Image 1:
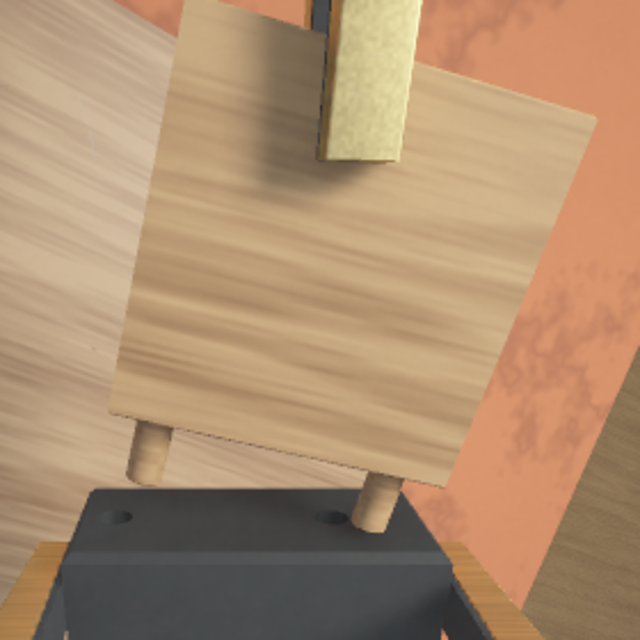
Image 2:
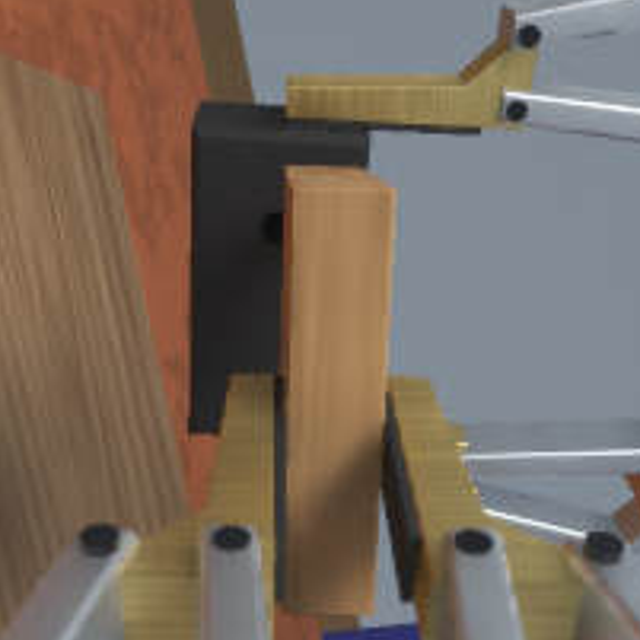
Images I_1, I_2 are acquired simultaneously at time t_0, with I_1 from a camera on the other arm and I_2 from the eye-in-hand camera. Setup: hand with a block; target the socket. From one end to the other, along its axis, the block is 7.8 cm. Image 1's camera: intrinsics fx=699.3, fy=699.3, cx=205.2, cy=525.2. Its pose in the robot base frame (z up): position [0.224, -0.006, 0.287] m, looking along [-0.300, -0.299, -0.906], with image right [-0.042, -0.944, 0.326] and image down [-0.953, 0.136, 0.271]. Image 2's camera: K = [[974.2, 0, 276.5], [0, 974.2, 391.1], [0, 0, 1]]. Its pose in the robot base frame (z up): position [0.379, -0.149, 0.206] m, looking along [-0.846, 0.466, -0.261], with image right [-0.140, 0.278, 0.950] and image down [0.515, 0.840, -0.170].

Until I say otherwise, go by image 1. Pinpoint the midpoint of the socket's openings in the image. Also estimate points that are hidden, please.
[223, 517]
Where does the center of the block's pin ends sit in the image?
[257, 504]
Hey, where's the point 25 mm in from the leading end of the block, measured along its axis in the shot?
[292, 385]
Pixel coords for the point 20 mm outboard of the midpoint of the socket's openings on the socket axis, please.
[224, 429]
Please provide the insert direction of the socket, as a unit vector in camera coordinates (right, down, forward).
[0.00, 0.91, 0.41]
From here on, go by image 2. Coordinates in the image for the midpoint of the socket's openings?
[272, 324]
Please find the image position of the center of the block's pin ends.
[313, 313]
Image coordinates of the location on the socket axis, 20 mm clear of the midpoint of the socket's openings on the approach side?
[270, 364]
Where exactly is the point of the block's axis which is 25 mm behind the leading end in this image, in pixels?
[318, 337]
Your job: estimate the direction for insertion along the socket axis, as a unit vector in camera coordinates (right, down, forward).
[0.02, -0.49, 0.87]
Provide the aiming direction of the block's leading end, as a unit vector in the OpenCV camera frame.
[0.00, -0.27, 0.96]
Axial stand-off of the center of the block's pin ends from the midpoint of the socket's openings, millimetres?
7 mm
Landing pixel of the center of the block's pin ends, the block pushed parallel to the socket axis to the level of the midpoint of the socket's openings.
[313, 300]
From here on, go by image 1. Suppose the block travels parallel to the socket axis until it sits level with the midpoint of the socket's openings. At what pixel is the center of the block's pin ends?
[256, 534]
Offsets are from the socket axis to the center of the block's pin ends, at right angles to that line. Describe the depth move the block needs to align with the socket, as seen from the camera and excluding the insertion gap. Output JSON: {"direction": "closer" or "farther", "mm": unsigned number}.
{"direction": "farther", "mm": 9}
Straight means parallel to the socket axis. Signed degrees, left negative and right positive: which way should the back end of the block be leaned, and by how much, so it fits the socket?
-13.6°
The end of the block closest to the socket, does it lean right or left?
It leans left.
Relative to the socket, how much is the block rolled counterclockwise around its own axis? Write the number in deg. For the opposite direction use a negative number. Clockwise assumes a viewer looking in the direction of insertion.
2.0
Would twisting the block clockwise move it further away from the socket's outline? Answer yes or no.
No
